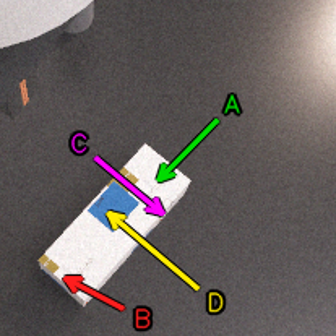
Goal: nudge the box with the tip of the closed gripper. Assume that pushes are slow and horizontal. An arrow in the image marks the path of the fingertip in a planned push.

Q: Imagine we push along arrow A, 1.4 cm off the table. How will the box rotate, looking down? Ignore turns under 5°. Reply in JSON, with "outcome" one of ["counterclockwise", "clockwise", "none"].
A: {"outcome": "none"}
